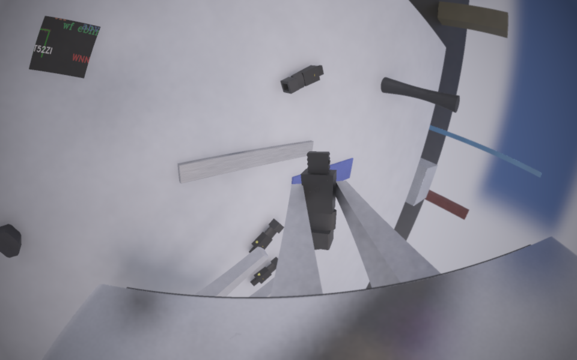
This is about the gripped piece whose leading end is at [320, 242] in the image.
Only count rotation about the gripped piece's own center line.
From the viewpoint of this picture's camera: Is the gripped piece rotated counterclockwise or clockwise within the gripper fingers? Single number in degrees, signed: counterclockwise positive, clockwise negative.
-21.0
